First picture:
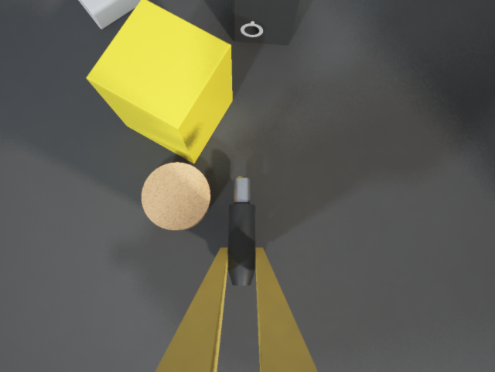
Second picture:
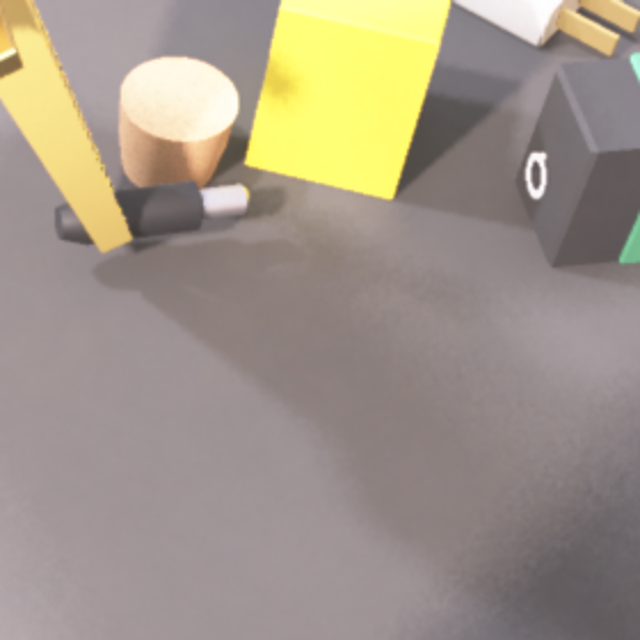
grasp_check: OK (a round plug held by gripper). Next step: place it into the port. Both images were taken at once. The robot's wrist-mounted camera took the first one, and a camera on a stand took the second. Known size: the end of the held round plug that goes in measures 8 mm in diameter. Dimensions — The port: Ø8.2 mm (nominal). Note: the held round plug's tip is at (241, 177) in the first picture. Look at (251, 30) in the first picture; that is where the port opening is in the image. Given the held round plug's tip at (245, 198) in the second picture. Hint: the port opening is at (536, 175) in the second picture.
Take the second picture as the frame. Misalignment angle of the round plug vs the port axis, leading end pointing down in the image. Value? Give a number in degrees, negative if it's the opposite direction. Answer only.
-2
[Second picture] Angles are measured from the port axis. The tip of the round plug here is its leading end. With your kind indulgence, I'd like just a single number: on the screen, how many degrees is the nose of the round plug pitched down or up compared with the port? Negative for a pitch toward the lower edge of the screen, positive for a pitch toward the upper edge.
+2°
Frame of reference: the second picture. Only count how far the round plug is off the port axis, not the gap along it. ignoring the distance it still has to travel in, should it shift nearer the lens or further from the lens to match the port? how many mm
further from the lens, 1.1 mm
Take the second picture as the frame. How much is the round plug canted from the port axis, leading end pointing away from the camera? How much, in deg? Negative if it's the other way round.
3
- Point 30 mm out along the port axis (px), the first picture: (248, 82)
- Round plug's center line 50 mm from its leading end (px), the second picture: (62, 222)
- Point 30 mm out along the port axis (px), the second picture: (427, 185)
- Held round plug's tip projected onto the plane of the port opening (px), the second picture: (537, 172)
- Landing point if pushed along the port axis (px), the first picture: (252, 29)
